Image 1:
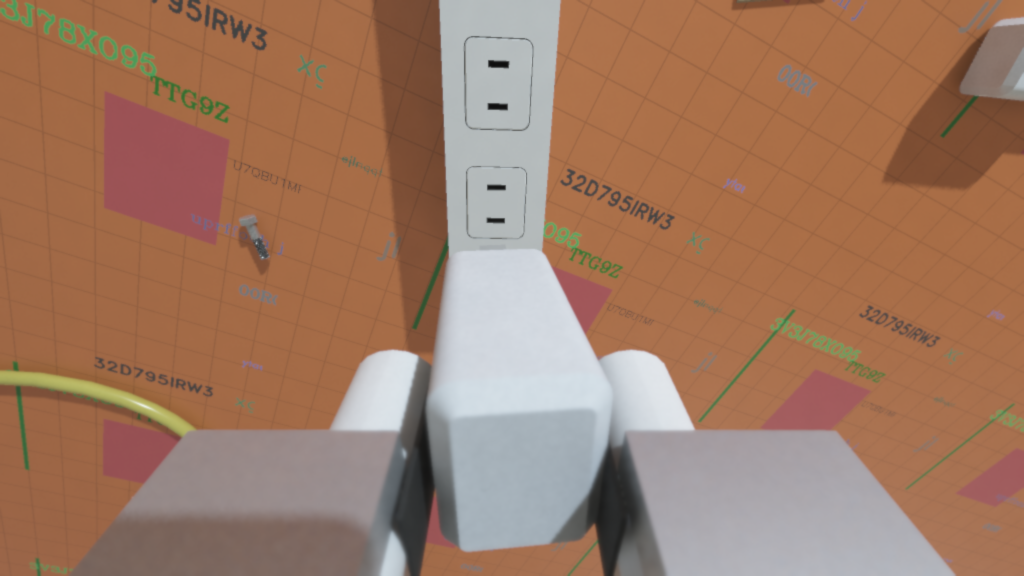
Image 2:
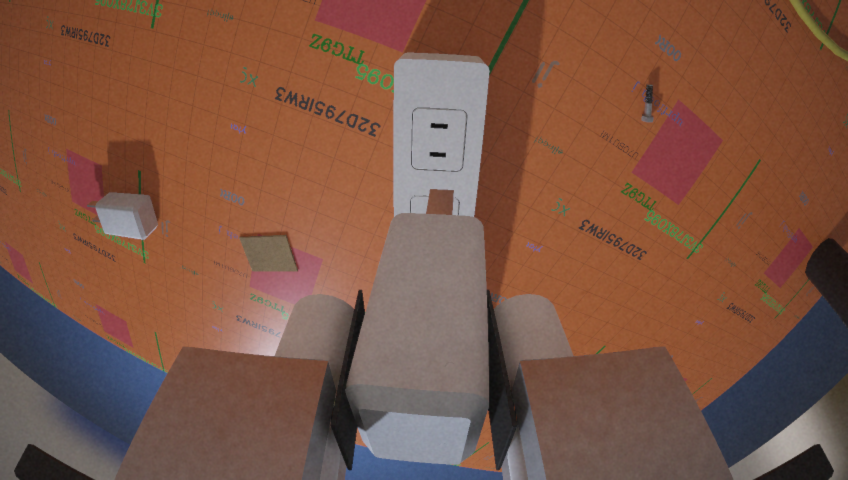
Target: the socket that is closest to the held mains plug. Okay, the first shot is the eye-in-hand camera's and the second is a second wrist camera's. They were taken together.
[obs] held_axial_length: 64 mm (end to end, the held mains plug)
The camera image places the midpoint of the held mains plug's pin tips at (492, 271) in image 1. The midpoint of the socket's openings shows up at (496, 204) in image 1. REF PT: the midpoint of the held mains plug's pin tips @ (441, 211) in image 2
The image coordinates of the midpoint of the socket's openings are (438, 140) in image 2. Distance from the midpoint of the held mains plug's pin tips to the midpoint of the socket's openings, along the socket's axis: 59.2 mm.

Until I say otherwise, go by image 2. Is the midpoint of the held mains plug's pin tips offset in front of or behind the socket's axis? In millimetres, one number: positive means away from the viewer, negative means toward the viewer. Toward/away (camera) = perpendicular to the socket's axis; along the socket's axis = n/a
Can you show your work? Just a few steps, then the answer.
Image 2: leading end at (441, 211), socket at (438, 140)
Image 1: leading end at (492, 271), socket at (496, 204)
Let g be the gap along the axis, d the offset away from image 2's camera, and s the offset to the right in image 2
s ≈ 1.5 mm
In image 2 it looks 19.2 mm out along the axis: 0.32 g + 0.95 d - 0.01 s = 19.2
In image 1 it looks 16.5 mm out along the axis: 0.28 g - 0.96 d - 0.03 s = 16.5
Solving: g = 59.6 mm, d = 0.1 mm
=> 0.1
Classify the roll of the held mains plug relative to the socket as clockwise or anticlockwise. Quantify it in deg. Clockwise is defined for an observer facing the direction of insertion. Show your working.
Across its leading end, its midline runs from (429, 210) to (452, 211)
Matched to the socket, that would run from (430, 210) to (452, 212)
So it's rolled about 2° anticlockwise
=> Anticlockwise, 2°
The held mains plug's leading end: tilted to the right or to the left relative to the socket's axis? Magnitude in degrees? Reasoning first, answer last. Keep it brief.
Leading end at (441, 211)
50 mm back along its center line: (424, 369)
If it were straight, that would be at (438, 359)
The difference has a component of 14.1 px to the left
At about 5.83 px/mm, that's 14.1 / 5.83 = 2.4 mm
Its back end leans asin(2.4 / 50) = 3° that way, so its leading end points to the right
=> Right, 3°
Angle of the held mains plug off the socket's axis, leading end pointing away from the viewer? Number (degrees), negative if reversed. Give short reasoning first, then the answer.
If it were straight, the held mains plug would be seen about 30° from end-on
It's seen about 33° from end-on
Its back end leans 33 - 30 = 3° away from the viewer, so its leading end points toward the viewer
=> -3
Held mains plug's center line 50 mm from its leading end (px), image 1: (511, 402)
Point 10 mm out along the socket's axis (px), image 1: (496, 212)
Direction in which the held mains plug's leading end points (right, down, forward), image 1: [-0.09, -0.41, 0.91]
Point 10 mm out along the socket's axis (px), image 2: (438, 148)
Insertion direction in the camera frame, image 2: [0.05, -0.56, 0.83]
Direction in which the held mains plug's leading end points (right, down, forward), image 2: [0.09, -0.61, 0.79]
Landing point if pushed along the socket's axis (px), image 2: (442, 140)
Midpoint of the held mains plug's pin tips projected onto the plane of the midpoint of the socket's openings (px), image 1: (492, 204)
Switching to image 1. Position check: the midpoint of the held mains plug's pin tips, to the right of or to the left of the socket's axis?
Left
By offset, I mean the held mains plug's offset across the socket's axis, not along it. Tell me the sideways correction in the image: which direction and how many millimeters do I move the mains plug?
Right, 1.5 mm
